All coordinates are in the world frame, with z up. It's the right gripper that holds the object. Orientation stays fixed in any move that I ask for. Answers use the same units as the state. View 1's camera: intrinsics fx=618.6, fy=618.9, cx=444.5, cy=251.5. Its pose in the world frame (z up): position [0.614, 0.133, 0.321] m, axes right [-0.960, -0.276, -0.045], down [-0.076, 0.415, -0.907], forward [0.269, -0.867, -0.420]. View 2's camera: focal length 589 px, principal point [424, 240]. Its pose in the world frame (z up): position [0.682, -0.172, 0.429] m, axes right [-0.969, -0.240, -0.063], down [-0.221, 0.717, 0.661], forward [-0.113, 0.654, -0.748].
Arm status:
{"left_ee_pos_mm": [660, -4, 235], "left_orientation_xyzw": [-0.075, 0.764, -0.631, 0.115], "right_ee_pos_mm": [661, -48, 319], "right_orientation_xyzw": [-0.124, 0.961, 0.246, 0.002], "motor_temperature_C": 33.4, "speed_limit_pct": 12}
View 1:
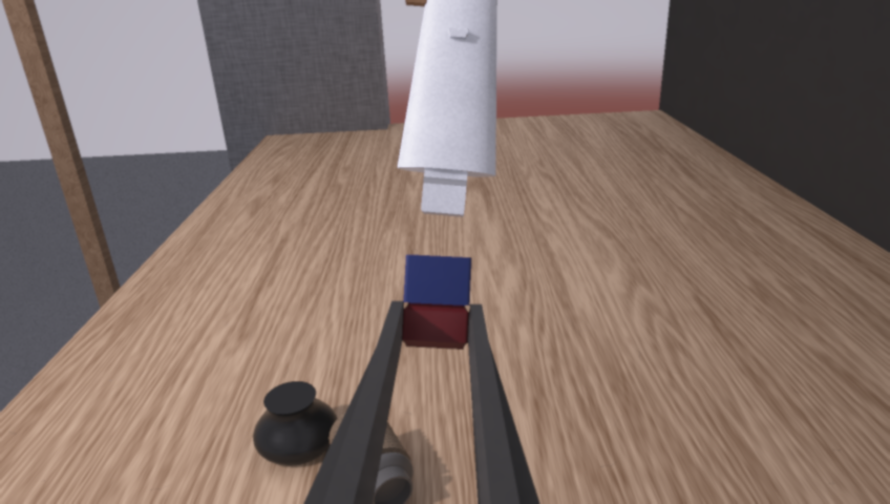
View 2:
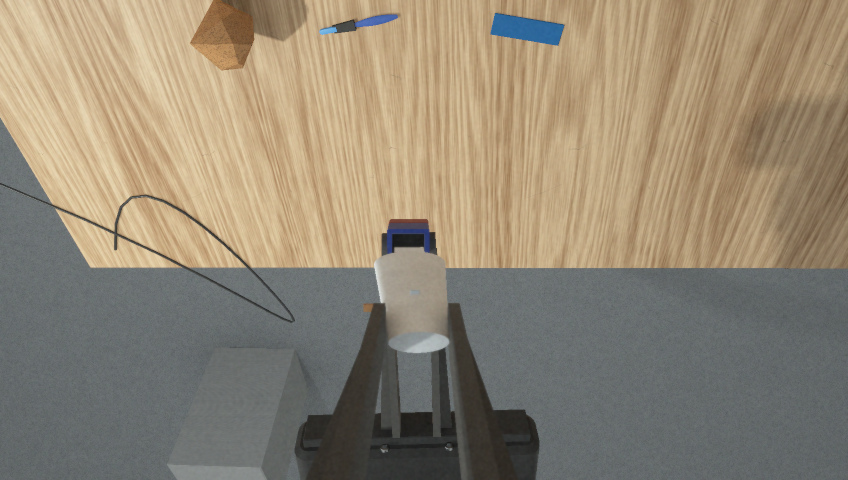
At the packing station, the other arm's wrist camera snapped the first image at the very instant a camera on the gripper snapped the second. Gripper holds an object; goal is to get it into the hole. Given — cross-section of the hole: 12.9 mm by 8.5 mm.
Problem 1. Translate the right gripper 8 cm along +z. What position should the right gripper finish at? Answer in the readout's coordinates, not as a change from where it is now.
[661, -48, 399]
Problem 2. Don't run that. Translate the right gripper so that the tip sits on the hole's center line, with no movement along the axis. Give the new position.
[662, -50, 318]
